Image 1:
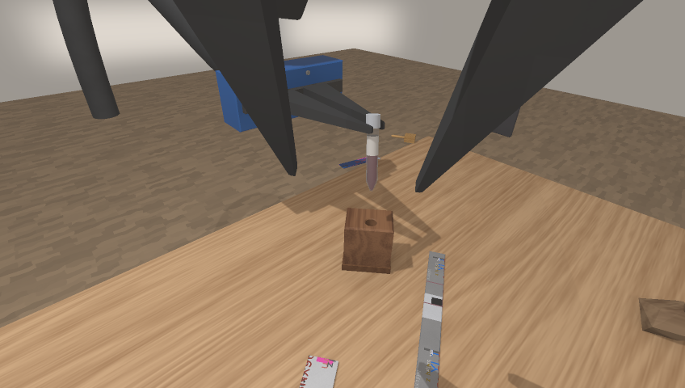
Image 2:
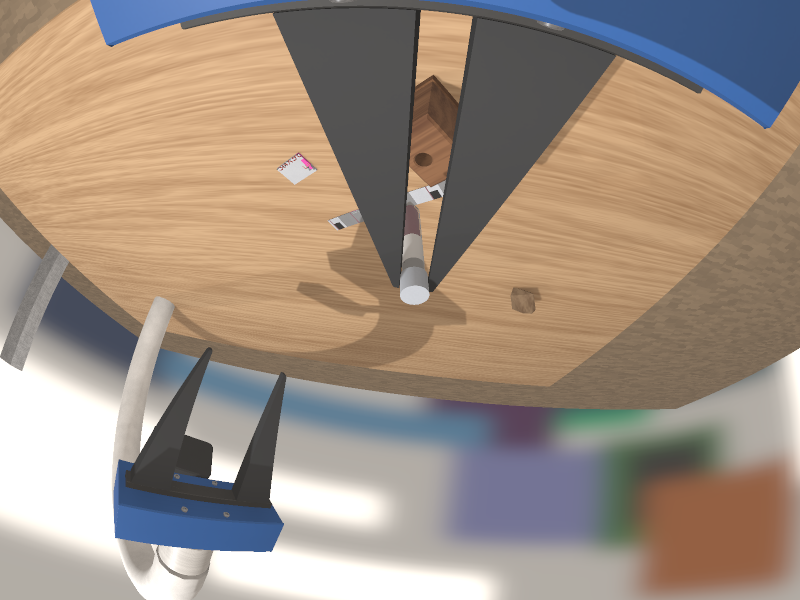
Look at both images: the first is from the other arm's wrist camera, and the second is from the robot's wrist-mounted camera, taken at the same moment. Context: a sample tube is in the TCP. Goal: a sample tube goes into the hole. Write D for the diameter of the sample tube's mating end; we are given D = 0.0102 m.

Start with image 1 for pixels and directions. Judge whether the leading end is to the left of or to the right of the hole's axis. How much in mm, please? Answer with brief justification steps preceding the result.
Leading end at [371, 190], hole at [371, 222]
Gap along the axis ≈ 38.4 mm
Pushed straight in, it lands at [368, 224]
Its miss has a component of 2.2 px to the left
Scale that way ≈ 1.04 px/mm
Offset = 2.2 / 1.04 = 2.1 mm
Answer: 2.1 mm left
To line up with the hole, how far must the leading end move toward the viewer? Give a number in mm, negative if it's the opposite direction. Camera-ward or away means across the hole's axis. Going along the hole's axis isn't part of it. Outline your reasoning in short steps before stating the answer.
Image 1: leading end at [371, 190], hole at [371, 222]
Image 2: leading end at [409, 203], hole at [423, 160]
Let g be the gap along the axis, d the offset away from image 1's camera, and s the offset to the right in image 1
s ≈ -2.1 mm
In image 1 it looks 28.0 mm out along the axis: 0.79 g + 0.61 d = 28.0
In image 2 it looks 24.7 mm out along the axis: 0.62 g - 0.54 d + 0.57 s = 24.7
Solving: g = 38.4 mm, d = -3.9 mm
Answer: -3.9
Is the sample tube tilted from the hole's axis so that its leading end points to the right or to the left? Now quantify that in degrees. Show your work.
Leading end at [371, 190]
50 mm back along its center line: [372, 135]
If it were straight, that would be at [375, 139]
The difference has a component of 3.2 px to the left
At about 1.2 px/mm, that's 3.2 / 1.2 = 2.7 mm
Its tail end leans asin(2.7 / 50) = 3° that way, so its leading end points to the right
Answer: 3° right
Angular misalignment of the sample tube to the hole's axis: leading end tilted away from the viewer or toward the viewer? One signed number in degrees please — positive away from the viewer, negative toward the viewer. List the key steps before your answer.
If it were straight, the sample tube would be seen about 58° from end-on
It's seen about 71° from end-on
Its tail end leans 71 - 58 = 13° away from the viewer, so its leading end points toward the viewer
Answer: -13
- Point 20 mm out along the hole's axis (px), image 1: [372, 205]
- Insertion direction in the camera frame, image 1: [-0.02, 0.84, 0.54]
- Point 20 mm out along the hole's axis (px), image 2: [420, 181]
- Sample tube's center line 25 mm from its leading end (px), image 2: [411, 231]
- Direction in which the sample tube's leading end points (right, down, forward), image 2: [-0.01, -0.77, 0.64]
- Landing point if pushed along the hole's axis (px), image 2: [416, 161]
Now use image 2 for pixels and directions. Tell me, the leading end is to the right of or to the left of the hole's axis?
Left
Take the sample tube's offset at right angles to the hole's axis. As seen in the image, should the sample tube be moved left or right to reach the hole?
Right
